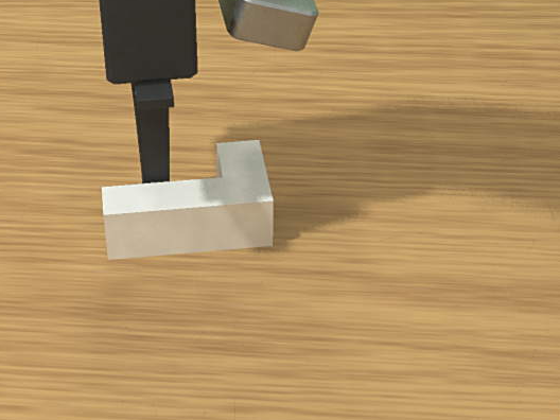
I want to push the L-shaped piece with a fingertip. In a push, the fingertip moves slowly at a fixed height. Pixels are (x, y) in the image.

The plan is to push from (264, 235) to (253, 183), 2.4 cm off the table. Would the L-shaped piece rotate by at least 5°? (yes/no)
yes
